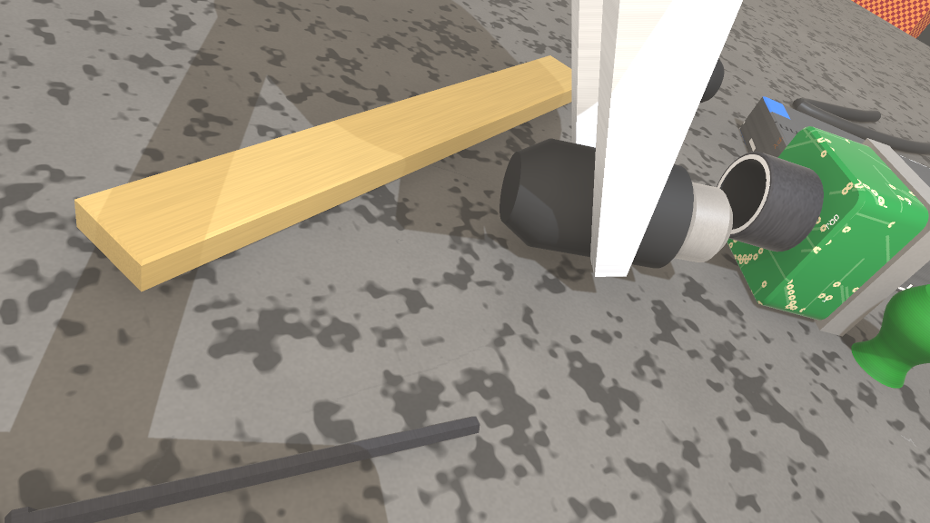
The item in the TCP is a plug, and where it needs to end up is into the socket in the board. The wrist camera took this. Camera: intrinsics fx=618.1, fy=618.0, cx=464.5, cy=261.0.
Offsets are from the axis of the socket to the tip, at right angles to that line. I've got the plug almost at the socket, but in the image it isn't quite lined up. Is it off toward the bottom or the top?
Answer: bottom
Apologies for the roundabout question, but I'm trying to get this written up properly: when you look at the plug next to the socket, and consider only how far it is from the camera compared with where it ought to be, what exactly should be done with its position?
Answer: Move it farther from the camera
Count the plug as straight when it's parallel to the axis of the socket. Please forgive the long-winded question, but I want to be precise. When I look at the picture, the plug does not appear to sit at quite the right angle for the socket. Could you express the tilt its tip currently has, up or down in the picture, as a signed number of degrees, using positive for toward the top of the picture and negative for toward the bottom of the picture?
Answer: +5°
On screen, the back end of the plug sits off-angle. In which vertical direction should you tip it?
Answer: Up
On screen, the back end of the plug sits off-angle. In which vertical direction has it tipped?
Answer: Down
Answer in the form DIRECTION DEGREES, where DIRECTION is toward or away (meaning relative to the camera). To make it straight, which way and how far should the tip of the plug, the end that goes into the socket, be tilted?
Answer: away 2
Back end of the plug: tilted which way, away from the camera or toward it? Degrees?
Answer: Away from the camera, 2°
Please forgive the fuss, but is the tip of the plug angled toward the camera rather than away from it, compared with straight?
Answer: Yes
